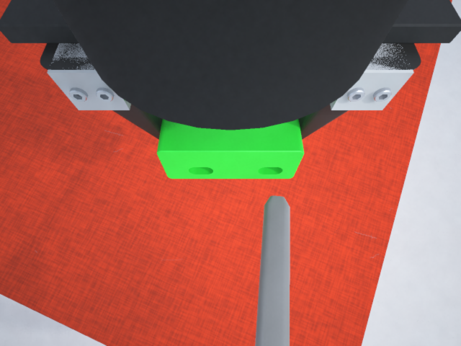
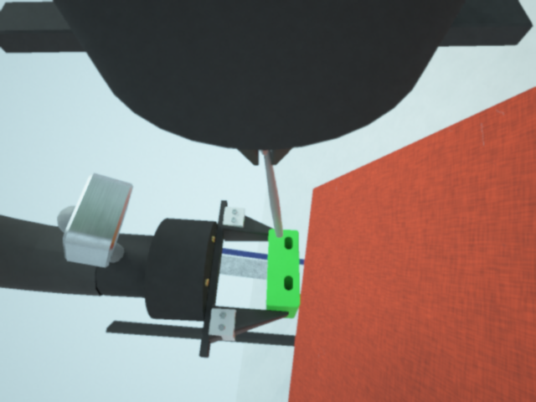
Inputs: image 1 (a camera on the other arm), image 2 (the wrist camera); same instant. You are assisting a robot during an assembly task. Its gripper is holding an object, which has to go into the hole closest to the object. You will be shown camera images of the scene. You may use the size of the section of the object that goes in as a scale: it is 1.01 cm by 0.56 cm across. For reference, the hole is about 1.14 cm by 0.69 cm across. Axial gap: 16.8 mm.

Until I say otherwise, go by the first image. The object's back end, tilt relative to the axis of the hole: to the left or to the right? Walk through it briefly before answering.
Leading end at [277, 197]
30 mm back along its center line: [274, 276]
If it were straight, that would be at [284, 278]
The difference has a component of 10.0 px to the left
At about 2.97 px/mm, that's 10.0 / 2.97 = 3.4 mm
Its back end leans asin(3.4 / 30) = 7° that way, so its leading end points to the right
Answer: left
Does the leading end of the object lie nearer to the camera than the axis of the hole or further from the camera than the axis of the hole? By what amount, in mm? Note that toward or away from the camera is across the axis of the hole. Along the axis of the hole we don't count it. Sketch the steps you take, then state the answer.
The first image: leading end at [277, 197], hole at [270, 170]
The second image: leading end at [279, 233], hole at [288, 243]
Let g be the gap along the axis, d the offset away from the first image's camera, and s the offset to the right in the first image
s ≈ 1.9 mm
In the first image it looks 11.1 mm out along the axis: 0.88 g + 0.48 d = 11.1
In the second image it looks -8.0 mm across the axis (right is positive): 0.95 d - 0.32 s = -8.0
Solving: g = 16.9 mm, d = -7.8 mm
Answer: nearer, 7.8 mm
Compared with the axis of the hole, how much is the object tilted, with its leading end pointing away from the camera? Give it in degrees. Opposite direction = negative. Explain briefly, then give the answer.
If it were straight, the object would be seen about 68° from end-on
It's seen about 62° from end-on
Its back end leans 68 - 62 = 6° nearer to the camera, so its leading end points further from the camera
Answer: 6
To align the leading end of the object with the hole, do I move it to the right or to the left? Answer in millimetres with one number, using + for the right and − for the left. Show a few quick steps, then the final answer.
Leading end at [277, 197], hole at [270, 170]
Gap along the axis ≈ 16.8 mm
Pushed straight in, it lands at [273, 162]
Its miss has a component of 4.2 px to the right
Scale that way ≈ 2.26 px/mm
Offset = 4.2 / 2.26 = 1.9 mm
Answer: -1.9
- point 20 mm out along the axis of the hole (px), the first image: [273, 212]
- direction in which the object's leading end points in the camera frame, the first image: [0.13, -0.83, 0.54]
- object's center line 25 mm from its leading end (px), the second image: [277, 221]
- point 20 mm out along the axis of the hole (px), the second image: [290, 232]
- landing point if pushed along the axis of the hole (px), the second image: [278, 242]
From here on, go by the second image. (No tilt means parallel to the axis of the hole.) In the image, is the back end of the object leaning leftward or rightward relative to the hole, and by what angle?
Leftward, 4°
